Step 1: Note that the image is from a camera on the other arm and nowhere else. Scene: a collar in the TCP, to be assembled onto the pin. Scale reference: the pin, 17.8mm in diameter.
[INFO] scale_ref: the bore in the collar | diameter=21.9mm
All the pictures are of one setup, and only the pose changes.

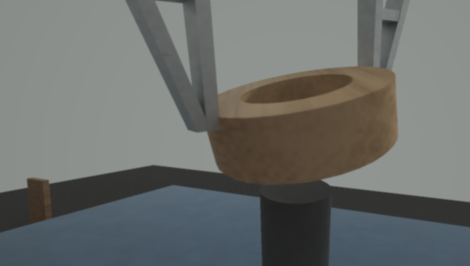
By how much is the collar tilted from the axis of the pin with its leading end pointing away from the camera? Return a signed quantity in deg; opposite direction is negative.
6
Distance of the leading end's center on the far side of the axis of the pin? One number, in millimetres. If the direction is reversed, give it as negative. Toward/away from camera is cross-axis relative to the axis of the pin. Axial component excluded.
-9.3
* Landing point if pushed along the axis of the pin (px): (303, 204)

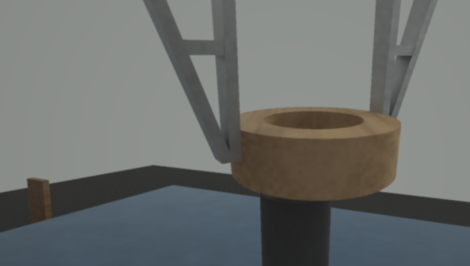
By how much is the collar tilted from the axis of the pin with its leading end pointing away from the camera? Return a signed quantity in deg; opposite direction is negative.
0
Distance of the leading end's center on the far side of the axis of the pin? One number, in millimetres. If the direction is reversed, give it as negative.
-3.6
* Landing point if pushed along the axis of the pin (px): (311, 194)

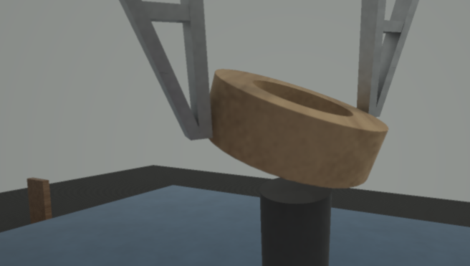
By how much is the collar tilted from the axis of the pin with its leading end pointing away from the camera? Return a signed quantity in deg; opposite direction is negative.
2
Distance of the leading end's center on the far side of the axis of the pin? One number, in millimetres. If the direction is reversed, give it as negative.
-5.8
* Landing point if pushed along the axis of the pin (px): (287, 198)

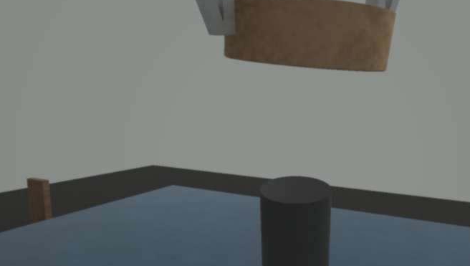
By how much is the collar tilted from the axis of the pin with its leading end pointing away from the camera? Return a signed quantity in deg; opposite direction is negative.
2
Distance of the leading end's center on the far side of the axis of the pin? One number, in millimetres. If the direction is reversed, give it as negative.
4.3
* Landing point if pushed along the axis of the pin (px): (303, 182)
